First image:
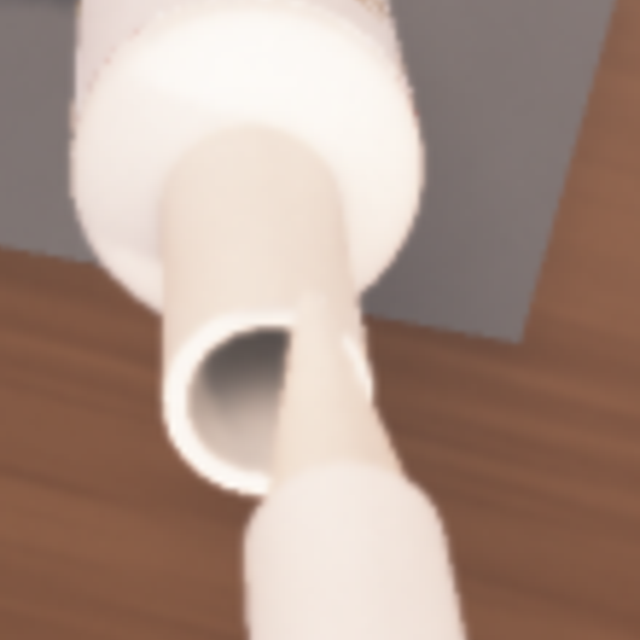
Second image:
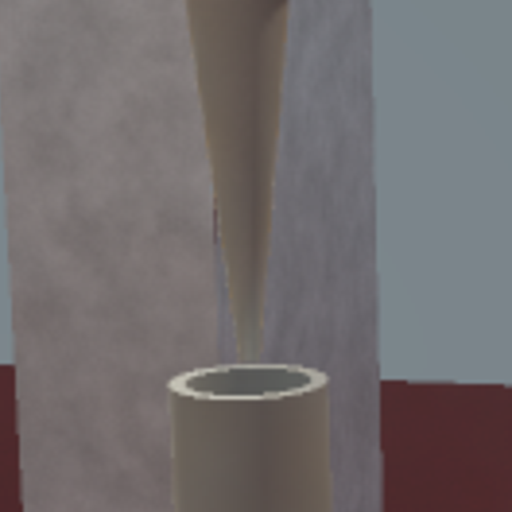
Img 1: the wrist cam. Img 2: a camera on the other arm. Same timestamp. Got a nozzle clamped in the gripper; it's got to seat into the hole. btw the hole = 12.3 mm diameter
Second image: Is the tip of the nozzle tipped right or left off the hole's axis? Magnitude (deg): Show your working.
Tip at (249, 361)
30 mm back along its center line: (239, 59)
If it were straight, that would be at (239, 59)
The difference has a component of 0.2 px left
At about 10.34 px/mm, that's 0.2 / 10.34 = 0.0 mm
Its back end leans asin(0.0 / 30) = 0° that way
=> 0 degrees
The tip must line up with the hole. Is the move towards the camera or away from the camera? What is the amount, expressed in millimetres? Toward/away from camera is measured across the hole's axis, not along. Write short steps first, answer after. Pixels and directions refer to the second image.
The second image: tip at (249, 361), hole at (248, 381)
The first image: tip at (311, 302), hole at (268, 401)
Let g be the gap along the axis, d the offset away from the second image's camera, and s the offset to the right in the second image
s ≈ 0.2 mm
In the second image it looks 2.0 mm out along the axis: 0.98 g + 0.22 d = 2.0
In the first image it looks -6.9 mm out along the axis: 0.44 g - 0.82 d + 0.37 s = -6.9
Solving: g = 0.1 mm, d = 8.6 mm
=> Towards, 8.6 mm
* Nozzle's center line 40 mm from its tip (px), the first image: (347, 572)
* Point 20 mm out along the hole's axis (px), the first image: (280, 530)
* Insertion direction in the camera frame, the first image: [0.00, -0.39, 0.92]
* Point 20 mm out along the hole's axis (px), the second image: (240, 176)
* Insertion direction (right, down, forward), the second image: [0.06, 0.97, 0.25]
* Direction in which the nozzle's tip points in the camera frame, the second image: [0.06, 0.97, 0.25]
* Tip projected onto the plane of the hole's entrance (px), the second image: (249, 362)
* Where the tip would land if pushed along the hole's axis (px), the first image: (311, 301)
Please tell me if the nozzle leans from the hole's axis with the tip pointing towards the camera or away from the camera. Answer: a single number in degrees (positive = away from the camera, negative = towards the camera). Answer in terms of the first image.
0
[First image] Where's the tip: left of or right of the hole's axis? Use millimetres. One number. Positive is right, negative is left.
3.9
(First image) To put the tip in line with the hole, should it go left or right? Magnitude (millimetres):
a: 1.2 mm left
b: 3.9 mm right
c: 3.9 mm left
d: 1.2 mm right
c
